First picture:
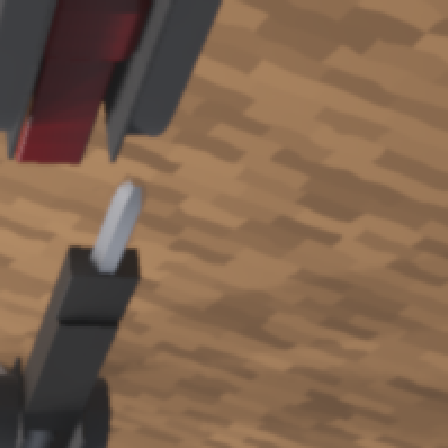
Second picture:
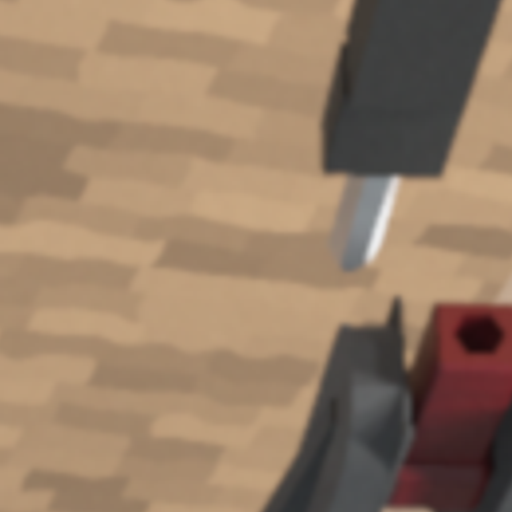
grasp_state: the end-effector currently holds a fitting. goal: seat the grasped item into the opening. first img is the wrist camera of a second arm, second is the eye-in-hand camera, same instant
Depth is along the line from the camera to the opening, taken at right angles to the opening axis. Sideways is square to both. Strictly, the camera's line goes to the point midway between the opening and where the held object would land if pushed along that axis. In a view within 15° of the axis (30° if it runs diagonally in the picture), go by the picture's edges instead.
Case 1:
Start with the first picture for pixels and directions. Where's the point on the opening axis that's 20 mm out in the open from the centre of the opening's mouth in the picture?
(13, 255)

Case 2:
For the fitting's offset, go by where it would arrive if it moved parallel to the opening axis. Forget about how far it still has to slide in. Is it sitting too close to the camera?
No

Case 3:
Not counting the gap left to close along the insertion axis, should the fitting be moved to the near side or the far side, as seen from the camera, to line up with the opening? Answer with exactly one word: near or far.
near

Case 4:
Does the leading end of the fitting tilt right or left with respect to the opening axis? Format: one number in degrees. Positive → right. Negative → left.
0

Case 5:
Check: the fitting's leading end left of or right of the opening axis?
Right

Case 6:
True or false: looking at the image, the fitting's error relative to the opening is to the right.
True

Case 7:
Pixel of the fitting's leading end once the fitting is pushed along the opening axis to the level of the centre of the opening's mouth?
(154, 137)

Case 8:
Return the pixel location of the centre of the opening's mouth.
(46, 143)

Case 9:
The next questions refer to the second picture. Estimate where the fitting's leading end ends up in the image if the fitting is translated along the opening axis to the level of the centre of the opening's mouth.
(332, 313)

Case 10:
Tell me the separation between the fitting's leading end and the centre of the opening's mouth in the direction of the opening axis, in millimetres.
7.5 mm

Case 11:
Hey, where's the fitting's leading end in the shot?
(347, 263)

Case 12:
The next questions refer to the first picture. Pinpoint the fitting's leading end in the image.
(136, 181)

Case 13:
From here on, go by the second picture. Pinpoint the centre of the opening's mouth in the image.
(479, 333)
